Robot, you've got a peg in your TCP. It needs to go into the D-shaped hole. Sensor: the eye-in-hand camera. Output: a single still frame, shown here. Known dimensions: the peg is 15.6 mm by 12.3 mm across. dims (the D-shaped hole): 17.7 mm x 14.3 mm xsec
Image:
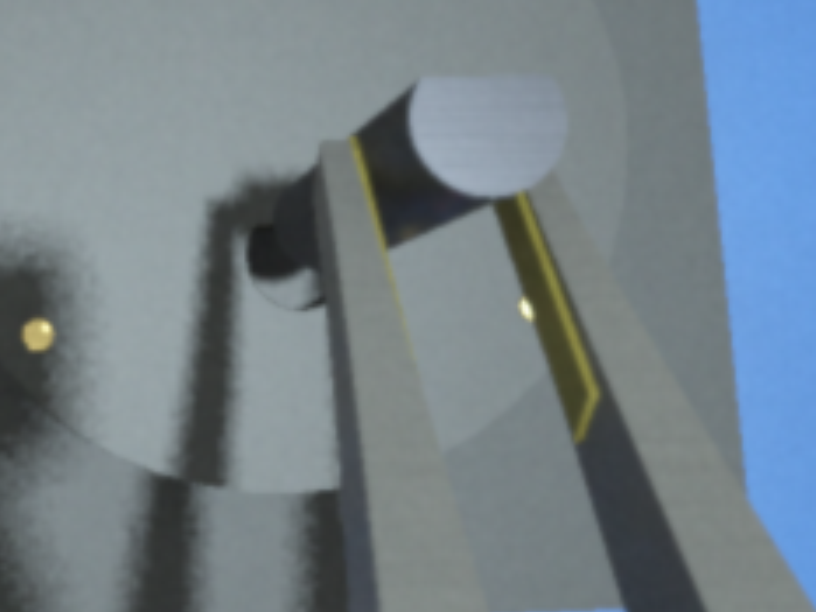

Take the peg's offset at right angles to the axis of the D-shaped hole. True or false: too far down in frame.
False
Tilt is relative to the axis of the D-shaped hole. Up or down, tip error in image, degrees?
Down 3°
